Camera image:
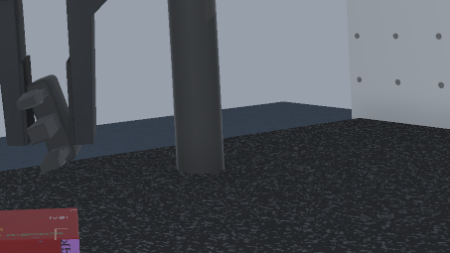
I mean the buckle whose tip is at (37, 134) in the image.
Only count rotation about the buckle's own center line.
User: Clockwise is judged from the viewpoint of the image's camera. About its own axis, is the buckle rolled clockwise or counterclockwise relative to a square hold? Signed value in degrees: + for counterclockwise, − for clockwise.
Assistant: 18
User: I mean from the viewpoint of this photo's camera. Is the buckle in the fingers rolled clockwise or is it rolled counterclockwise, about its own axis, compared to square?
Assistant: Counterclockwise
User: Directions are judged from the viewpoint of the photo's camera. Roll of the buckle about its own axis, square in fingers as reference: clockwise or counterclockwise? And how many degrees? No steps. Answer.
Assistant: Counterclockwise, 18 degrees
